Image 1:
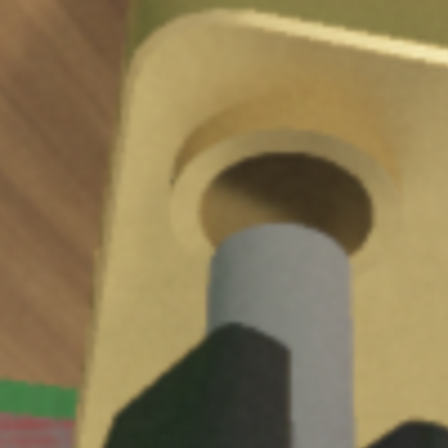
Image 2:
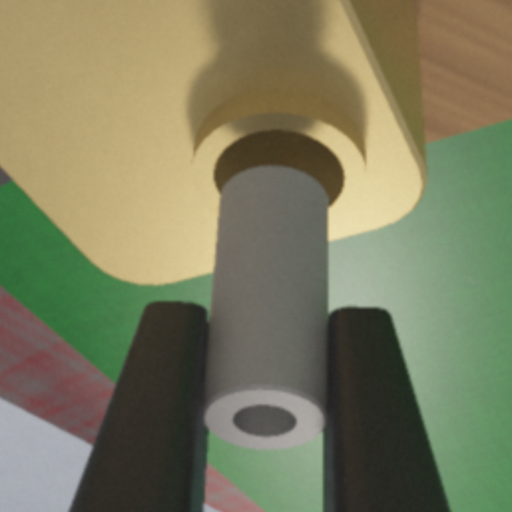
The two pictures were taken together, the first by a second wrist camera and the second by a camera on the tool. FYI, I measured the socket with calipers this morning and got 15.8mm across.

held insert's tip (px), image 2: (274, 205)
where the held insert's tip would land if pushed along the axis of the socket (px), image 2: (275, 170)
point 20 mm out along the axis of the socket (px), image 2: (273, 314)
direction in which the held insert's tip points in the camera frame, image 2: [0.01, -0.85, 0.52]
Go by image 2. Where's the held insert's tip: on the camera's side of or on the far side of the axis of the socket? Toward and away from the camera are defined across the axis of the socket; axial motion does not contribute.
camera's side
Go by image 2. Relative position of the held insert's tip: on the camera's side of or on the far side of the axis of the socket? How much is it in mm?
1.5 mm to the camera's side
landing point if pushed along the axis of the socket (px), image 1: (280, 228)
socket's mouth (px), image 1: (286, 217)
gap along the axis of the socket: 5.5 mm
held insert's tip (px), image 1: (280, 274)
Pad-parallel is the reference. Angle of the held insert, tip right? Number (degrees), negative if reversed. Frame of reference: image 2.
1
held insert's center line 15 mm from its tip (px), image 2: (269, 310)
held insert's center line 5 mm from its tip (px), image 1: (279, 318)
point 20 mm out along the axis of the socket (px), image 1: (284, 396)
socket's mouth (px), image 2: (279, 178)
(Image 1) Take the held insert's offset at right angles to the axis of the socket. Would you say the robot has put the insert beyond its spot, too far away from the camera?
Yes
